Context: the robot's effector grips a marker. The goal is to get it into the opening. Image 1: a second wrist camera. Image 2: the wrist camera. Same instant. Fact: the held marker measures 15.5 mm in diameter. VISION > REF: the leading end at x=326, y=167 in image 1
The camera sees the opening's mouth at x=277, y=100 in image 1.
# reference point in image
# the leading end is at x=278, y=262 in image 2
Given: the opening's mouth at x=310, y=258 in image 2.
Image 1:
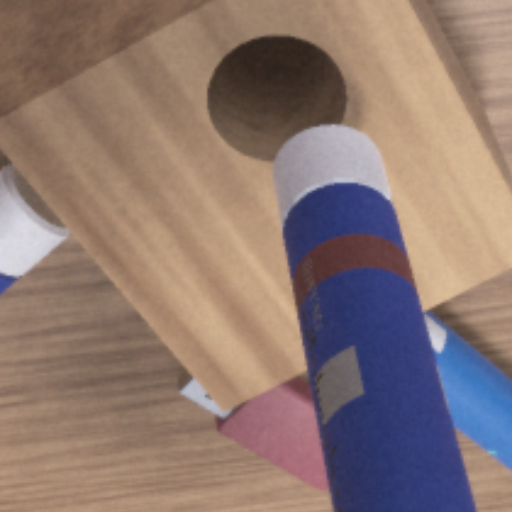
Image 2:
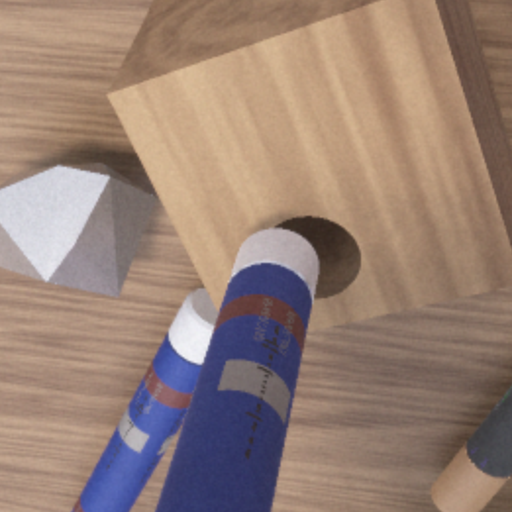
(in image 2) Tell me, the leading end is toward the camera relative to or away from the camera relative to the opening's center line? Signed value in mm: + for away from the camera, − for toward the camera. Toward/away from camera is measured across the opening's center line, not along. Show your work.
Image 2: leading end at x=278, y=262, opening at x=310, y=258
Image 1: leading end at x=326, y=167, opening at x=277, y=100
Let g be the gap along the axis, d the offset away from image 2's camera, and s the offset to the right in image 2
s ≈ -5.8 mm
In image 2 it looks 1.7 mm out along the axis: 0.58 g + 0.81 d + 0.02 s = 1.7
In image 1 it looks 10.0 mm out along the axis: 0.48 g - 0.87 d - 0.14 s = 10.0
Solving: g = 10.1 mm, d = -5.0 mm
Final answer: -5.0

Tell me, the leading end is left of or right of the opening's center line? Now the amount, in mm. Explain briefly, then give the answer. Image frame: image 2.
Leading end at x=278, y=262, opening at x=310, y=258
Gap along the axis ≈ 10.1 mm
Pushed straight in, it lands at x=284, y=232
Its miss has a component of 30.1 px left
Scale that way ≈ 5.15 px/mm
Offset = 30.1 / 5.15 = 5.8 mm
Final answer: 5.8 mm left

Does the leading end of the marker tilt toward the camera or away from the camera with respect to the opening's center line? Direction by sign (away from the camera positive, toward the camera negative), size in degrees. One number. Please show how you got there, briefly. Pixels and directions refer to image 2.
Leading end at x=278, y=262
50 mm back along its center line: x=236, y=425
If it were straight, that would be at x=238, y=451
The difference has a component of 23.6 px toward the camera
At about 4.59 px/mm, that's 23.6 / 4.59 = 5.1 mm
Its back end leans asin(5.1 / 50) = 6° that way, so its leading end points away from the camera
Final answer: 6
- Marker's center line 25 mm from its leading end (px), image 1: x=353, y=284
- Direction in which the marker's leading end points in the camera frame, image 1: [-0.21, -0.73, 0.65]
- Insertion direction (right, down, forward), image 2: [0.20, -0.66, 0.73]
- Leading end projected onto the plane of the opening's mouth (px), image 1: x=318, y=131

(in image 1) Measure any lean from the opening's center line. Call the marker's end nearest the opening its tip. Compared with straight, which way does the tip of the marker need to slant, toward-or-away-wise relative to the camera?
Away from the camera

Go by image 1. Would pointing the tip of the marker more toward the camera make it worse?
Yes
